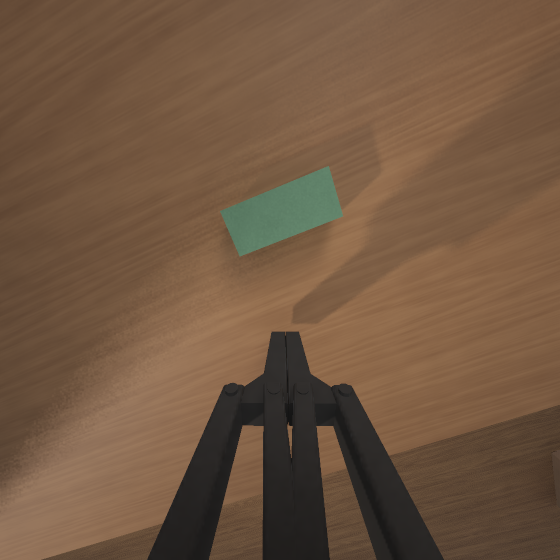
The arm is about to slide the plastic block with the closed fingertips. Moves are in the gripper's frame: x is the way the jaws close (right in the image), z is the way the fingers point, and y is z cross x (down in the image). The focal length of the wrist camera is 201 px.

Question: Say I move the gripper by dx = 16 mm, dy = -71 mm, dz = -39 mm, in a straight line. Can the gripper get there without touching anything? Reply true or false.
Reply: true

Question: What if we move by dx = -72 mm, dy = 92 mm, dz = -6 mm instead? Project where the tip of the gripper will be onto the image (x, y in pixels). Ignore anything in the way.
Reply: (176, 460)
